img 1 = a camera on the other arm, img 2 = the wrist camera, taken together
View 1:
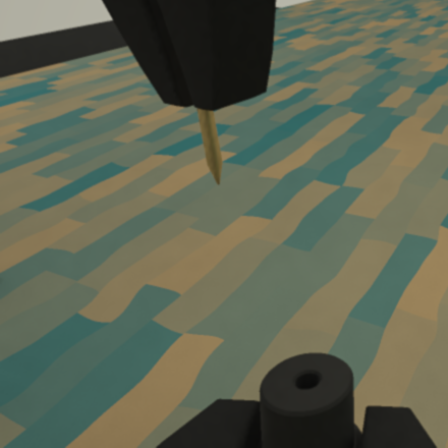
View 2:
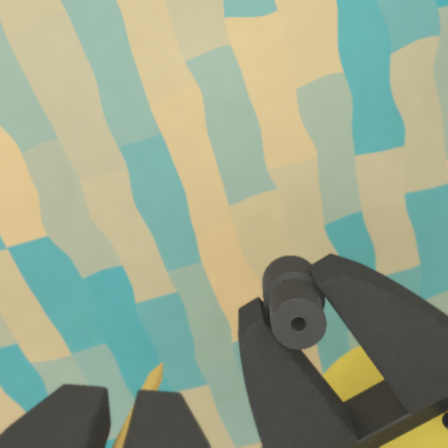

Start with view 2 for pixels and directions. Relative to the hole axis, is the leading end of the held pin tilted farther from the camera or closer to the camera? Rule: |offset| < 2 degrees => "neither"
Closer
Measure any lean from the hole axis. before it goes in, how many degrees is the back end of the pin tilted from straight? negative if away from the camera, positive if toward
-3°
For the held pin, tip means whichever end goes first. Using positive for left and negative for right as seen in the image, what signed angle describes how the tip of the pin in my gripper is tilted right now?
-8°
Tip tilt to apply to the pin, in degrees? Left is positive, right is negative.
+8°
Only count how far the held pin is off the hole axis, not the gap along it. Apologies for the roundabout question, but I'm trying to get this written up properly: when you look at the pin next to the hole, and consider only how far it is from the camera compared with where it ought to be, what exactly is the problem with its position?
It's too close to the camera
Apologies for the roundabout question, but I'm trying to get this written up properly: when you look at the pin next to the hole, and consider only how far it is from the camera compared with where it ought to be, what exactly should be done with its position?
Move it farther from the camera
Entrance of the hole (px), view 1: [307, 379]
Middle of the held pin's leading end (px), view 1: [218, 184]
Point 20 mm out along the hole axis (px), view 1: [303, 248]
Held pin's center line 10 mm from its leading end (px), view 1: [208, 130]
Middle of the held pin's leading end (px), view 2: [162, 363]
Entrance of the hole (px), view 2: [298, 325]
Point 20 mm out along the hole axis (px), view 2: [309, 380]
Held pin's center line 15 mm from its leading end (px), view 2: [132, 424]
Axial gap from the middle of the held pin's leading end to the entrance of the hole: 23.3 mm
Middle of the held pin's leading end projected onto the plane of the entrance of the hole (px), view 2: [180, 303]
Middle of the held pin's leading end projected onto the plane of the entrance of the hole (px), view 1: [226, 303]
